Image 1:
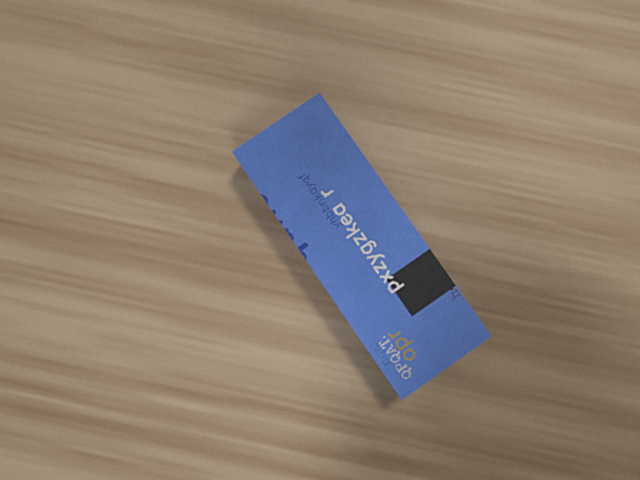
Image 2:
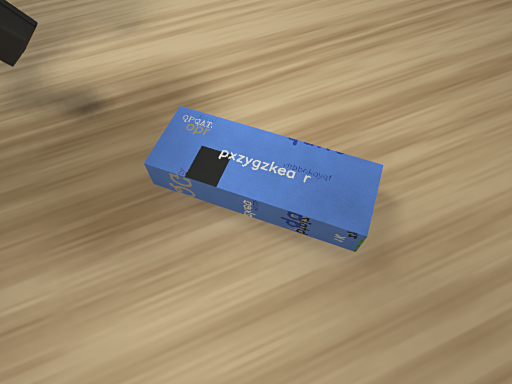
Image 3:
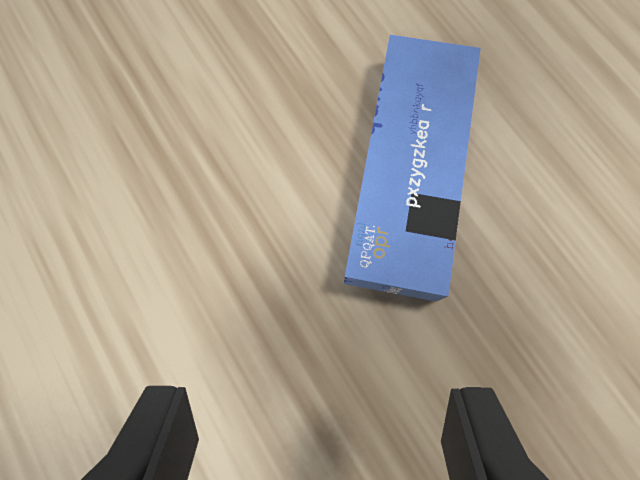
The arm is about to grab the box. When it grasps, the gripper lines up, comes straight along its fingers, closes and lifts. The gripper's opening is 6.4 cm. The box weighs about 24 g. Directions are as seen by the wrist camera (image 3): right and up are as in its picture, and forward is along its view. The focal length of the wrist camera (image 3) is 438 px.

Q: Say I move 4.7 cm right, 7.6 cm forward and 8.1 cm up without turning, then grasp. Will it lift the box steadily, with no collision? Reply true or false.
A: true

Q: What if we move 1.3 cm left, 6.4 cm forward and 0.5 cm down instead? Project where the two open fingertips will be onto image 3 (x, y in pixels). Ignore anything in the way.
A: (207, 363) and (366, 363)

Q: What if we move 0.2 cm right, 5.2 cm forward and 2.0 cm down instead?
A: (238, 412) and (410, 414)

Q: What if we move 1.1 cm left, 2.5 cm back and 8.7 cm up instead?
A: (103, 23) and (427, 17)
